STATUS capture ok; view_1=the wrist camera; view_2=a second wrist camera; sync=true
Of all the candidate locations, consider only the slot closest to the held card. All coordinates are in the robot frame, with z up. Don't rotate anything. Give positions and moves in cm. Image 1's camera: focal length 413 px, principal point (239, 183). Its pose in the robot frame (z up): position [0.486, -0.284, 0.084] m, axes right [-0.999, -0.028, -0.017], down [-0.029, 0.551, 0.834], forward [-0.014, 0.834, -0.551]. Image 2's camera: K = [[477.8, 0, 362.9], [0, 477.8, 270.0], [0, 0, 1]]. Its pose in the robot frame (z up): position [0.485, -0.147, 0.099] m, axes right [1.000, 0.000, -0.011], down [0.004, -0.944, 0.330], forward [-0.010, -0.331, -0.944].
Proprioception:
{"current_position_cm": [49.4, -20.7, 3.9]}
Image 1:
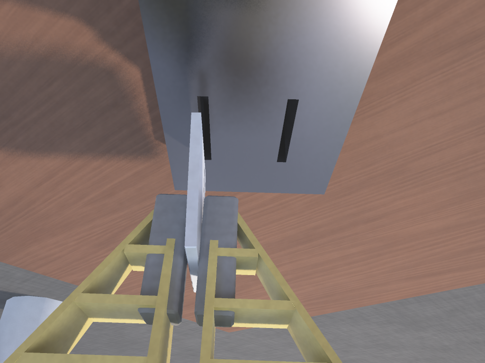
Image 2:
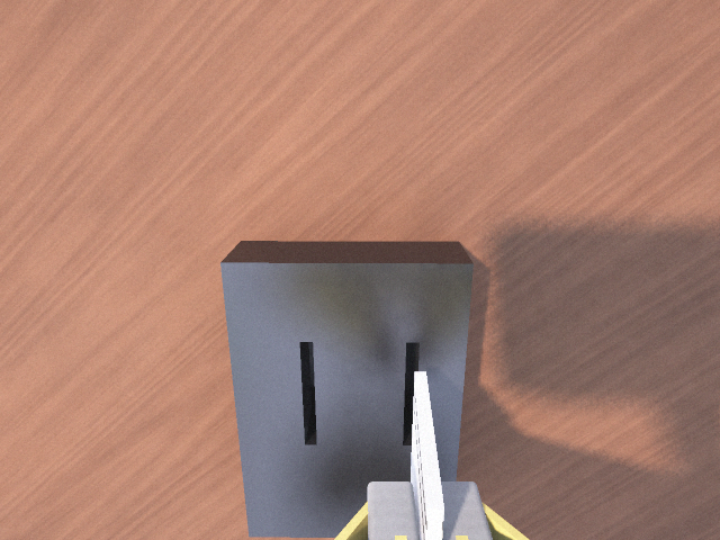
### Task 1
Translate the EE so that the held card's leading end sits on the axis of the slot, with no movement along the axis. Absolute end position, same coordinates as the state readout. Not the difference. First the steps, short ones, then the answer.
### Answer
Now at [49.4, -20.7, 3.9]
Move by [-0.1, 0.2, 0.0]
x: 49.4 - 0.1 = 49.3
y: -20.7 + 0.2 = -20.5
z: 3.9 + 0.0 = 3.9
=> [49.3, -20.5, 3.9]
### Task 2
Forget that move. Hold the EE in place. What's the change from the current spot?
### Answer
[0.0, 0.0, 0.0]
